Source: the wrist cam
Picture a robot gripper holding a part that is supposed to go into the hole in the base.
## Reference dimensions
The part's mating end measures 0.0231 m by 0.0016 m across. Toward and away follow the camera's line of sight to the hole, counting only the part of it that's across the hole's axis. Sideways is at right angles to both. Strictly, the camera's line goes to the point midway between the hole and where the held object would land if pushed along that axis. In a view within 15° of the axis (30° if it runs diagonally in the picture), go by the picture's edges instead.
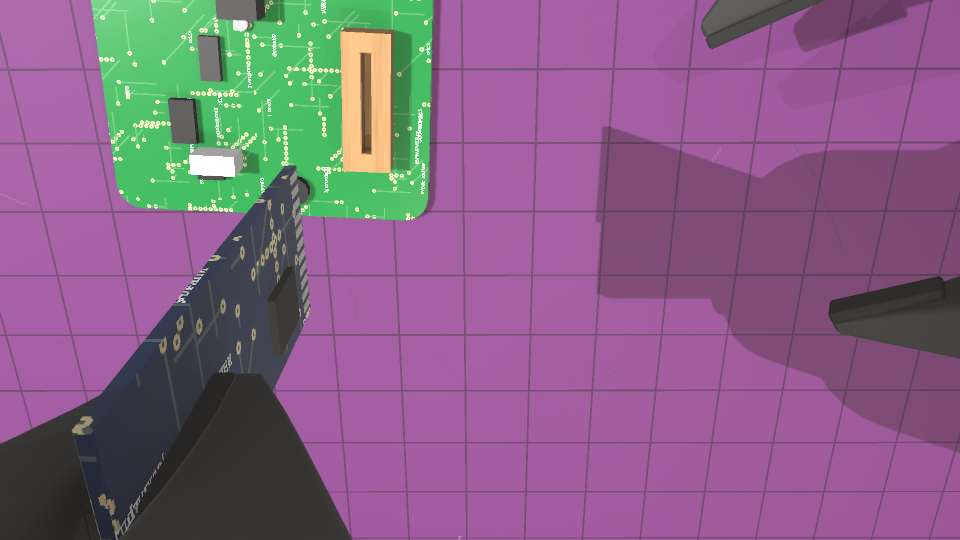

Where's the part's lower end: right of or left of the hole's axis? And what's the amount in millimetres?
Right, 1.1 mm

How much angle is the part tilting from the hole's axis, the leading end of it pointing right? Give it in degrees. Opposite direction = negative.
1

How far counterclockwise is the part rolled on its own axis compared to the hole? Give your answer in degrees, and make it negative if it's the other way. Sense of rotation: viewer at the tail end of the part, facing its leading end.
3

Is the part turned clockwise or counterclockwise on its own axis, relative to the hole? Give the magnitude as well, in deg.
Counterclockwise, 3 deg

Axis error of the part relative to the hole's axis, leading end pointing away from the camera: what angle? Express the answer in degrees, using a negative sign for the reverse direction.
-2

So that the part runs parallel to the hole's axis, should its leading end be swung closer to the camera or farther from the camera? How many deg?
Farther, 2 deg

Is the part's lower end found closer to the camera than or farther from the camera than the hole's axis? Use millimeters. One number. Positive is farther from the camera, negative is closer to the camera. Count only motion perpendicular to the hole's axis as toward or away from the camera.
1.8

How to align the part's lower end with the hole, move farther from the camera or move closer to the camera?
Closer

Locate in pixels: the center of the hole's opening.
(366, 104)

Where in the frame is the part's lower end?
(298, 240)

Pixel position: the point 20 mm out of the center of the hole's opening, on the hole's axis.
(354, 126)

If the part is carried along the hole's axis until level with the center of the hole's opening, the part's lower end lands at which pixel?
(366, 113)
